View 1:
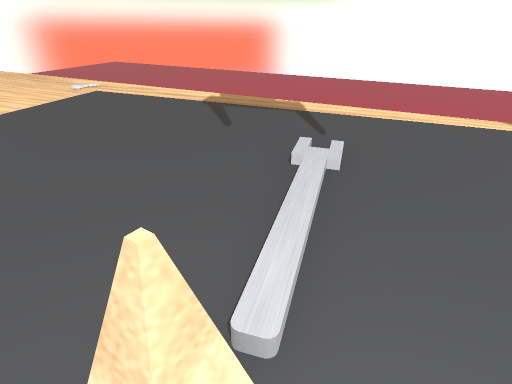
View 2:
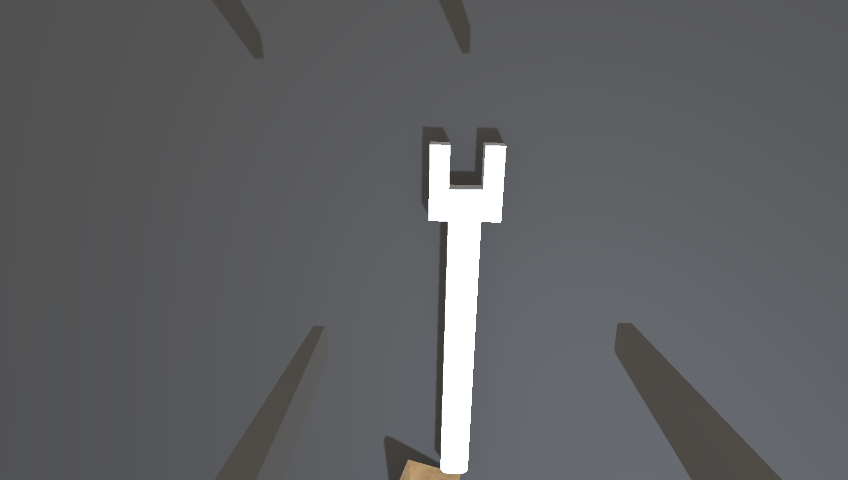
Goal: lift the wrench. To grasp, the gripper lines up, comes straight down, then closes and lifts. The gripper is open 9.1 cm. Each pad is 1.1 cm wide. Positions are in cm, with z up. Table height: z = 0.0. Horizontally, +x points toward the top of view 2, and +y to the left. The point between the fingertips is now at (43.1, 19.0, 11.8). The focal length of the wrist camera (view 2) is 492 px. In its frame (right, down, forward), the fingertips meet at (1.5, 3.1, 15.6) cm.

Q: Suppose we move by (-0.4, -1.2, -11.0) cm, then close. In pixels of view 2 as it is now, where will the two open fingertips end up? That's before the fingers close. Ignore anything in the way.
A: (392, 238) and (564, 235)

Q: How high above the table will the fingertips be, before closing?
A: 0.8 cm

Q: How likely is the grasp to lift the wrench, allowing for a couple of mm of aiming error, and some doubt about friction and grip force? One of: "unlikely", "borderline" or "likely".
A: borderline
